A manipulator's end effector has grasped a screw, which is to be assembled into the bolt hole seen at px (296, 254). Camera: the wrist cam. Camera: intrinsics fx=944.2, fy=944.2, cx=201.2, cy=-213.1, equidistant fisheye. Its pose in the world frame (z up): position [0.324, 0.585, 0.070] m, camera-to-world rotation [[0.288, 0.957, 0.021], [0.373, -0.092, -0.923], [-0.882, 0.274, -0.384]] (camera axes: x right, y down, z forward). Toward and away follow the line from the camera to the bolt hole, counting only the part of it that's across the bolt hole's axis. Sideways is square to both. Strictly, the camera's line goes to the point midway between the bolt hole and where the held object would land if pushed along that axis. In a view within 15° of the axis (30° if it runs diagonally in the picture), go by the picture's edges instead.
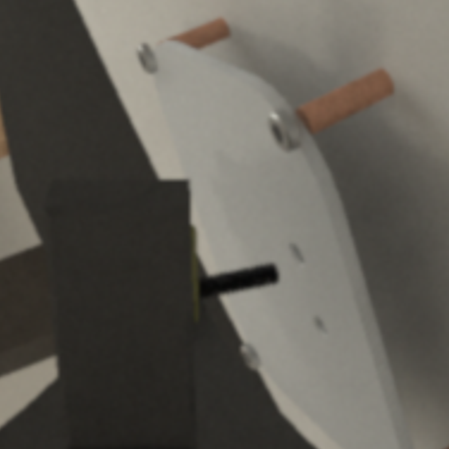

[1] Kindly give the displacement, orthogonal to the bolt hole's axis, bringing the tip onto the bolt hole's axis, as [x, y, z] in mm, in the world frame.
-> [5.6, -11.3, 0.0]
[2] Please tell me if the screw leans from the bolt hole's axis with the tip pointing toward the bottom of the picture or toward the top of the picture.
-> down
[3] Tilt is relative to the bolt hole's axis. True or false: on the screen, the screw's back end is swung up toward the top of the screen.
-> True
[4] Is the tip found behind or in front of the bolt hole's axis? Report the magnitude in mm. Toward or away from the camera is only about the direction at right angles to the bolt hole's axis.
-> 12.6 mm in front
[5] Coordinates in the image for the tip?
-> (275, 273)
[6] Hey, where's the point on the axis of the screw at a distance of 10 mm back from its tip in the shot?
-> (218, 284)
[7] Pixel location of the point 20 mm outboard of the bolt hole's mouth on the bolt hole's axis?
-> (198, 302)
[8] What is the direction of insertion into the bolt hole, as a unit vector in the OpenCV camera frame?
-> [0.88, -0.27, 0.38]
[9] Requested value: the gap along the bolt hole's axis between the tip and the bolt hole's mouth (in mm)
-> 8.7
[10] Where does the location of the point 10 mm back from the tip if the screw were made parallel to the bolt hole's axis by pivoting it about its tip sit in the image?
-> (221, 299)
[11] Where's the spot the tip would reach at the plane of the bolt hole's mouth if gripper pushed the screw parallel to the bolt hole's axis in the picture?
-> (319, 250)
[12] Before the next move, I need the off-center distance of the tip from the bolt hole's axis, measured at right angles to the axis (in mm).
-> 12.6
